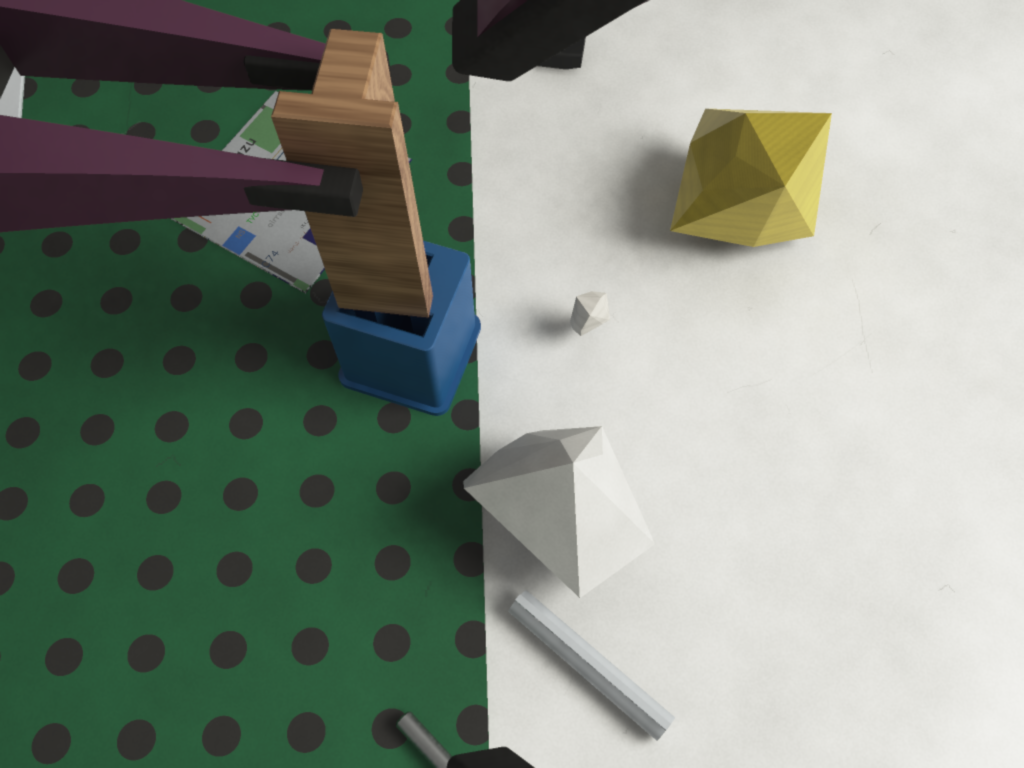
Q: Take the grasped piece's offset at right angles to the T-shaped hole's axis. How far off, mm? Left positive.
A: 0.6 mm

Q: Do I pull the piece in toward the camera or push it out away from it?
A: Pull it in toward the camera, 0.8 mm.

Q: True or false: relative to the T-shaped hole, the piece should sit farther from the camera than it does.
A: False

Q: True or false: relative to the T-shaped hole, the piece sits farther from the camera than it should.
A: True

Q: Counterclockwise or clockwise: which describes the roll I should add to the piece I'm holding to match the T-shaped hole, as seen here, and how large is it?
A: Clockwise, 11°.
